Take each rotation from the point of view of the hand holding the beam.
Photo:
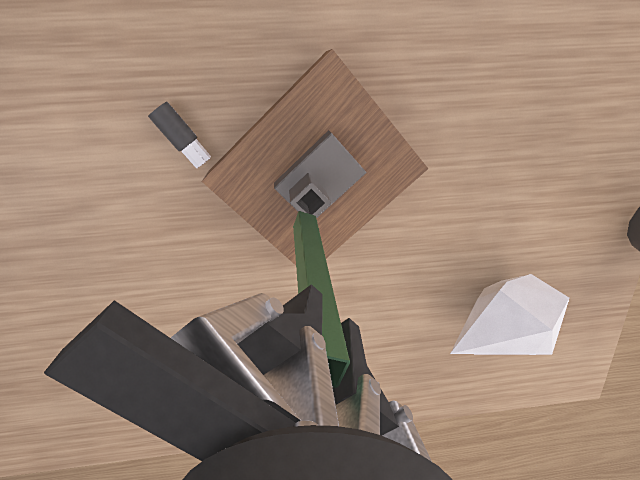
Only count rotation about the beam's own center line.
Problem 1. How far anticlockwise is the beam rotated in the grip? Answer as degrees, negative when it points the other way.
28

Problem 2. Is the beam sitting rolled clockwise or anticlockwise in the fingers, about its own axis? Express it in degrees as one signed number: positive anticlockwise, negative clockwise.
28

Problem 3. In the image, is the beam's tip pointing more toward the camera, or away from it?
Away
